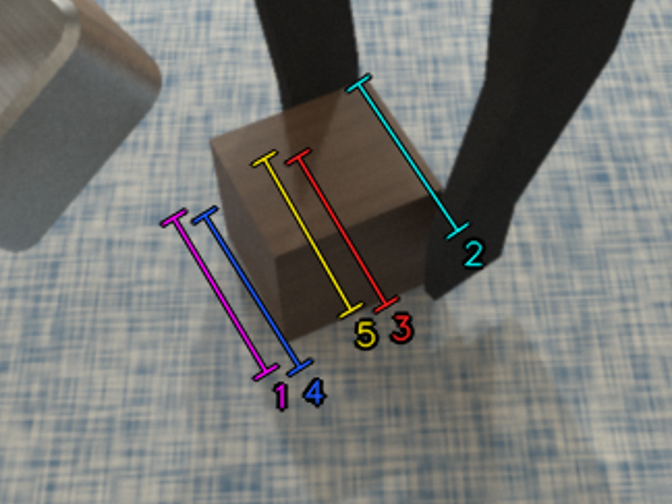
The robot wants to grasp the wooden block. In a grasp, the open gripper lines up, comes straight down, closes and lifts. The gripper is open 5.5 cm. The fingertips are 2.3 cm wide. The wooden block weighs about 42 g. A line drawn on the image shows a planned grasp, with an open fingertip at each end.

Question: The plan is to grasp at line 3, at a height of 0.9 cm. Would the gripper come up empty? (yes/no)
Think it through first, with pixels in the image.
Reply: Open fingertips: (298, 156) and (386, 304)
Way in: clear.
The fingers overlap it by 3.1 cm from their tips.
Width at the pads: 3.9 cm
Once gripped, the pads press on it head-on.
Weight: about 42 g
Center of mass: (326, 212), 0.4 cm horizontally from the middle of where it's gripped
The pads can hold that.
Answer: no
